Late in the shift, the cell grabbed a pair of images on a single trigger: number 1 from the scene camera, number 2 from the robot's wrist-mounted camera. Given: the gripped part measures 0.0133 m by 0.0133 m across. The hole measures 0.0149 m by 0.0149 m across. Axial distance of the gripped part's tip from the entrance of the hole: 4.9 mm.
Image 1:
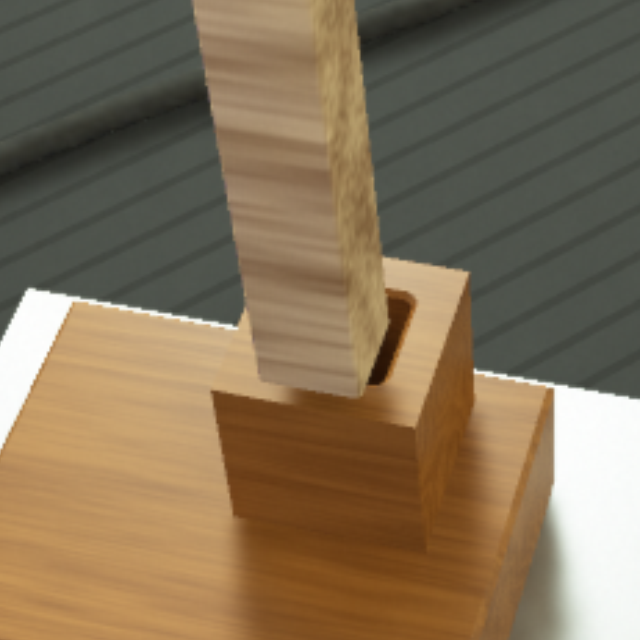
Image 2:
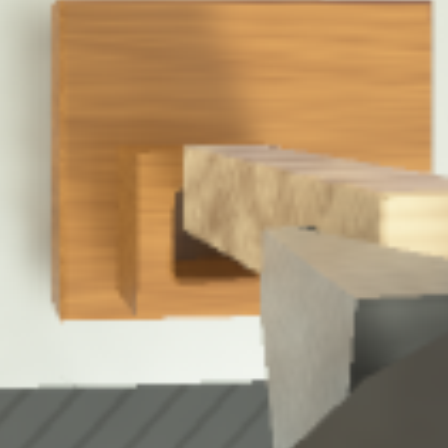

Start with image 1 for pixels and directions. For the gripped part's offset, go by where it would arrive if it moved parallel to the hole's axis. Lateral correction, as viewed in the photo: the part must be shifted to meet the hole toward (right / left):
Right
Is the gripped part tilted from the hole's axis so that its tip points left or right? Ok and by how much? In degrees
right, 1°
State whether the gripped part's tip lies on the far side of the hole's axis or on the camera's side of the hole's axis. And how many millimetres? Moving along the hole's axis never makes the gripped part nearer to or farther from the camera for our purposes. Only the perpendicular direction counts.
camera's side, 8 mm
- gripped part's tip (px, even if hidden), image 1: x=324, y=352
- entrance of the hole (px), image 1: x=342, y=329
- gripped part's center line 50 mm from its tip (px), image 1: x=282, y=54
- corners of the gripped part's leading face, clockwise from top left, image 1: x=292, y=307, x=386, y=323, x=358, y=398, x=262, y=381
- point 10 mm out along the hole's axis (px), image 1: x=336, y=277
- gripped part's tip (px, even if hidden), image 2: x=223, y=187
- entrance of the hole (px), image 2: x=219, y=234
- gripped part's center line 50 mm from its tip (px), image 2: x=321, y=221
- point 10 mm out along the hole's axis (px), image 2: x=233, y=241
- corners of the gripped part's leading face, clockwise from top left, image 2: x=185, y=148, x=262, y=147, x=261, y=225, x=185, y=227
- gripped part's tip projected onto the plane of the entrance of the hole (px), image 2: x=217, y=184
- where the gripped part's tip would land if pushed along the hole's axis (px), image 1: x=327, y=376
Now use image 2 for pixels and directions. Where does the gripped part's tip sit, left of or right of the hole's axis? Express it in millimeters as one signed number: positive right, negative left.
0
